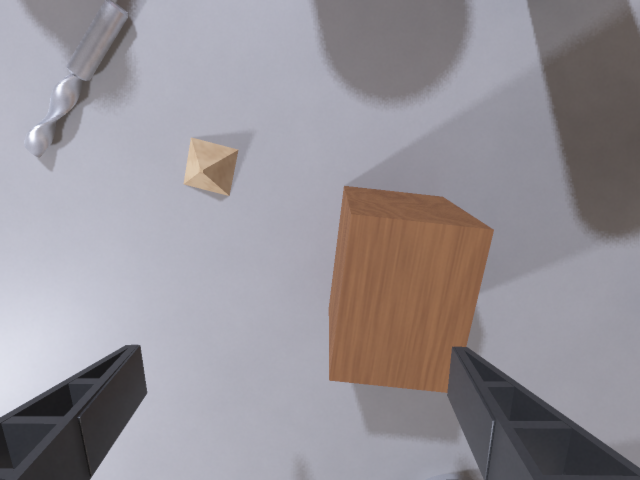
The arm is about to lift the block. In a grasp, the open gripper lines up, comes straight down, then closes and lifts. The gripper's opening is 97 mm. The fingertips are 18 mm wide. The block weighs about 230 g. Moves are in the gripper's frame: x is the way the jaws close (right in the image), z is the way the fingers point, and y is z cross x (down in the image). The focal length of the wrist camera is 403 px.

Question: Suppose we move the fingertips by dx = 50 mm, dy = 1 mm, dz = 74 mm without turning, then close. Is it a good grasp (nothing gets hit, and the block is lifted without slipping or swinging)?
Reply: Yes.
